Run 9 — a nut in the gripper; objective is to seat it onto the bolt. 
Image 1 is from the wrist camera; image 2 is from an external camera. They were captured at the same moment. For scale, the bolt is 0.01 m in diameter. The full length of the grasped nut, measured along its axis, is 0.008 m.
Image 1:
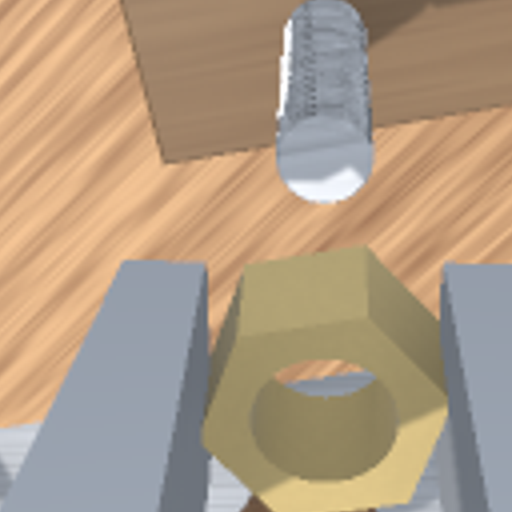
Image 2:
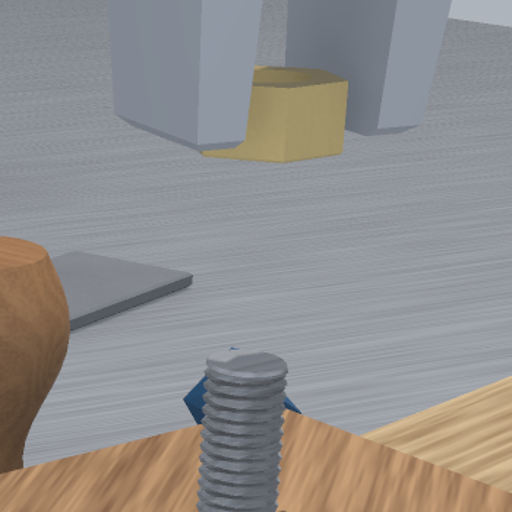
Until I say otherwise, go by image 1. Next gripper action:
It's lined up and straight, so push it straight on.
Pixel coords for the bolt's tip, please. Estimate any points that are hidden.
(324, 162)
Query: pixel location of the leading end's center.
(325, 340)
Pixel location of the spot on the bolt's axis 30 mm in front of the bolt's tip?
(324, 376)
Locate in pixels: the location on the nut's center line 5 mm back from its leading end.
(324, 386)
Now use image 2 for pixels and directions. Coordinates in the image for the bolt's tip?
(246, 360)
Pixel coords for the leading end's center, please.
(261, 148)
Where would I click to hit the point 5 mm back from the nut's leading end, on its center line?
(264, 106)
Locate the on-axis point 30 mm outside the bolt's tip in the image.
(262, 116)
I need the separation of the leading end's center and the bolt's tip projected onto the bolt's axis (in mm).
26.2 mm
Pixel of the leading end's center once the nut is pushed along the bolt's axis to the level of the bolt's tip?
(247, 361)
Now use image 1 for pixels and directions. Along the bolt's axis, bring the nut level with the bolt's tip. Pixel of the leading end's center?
(325, 160)
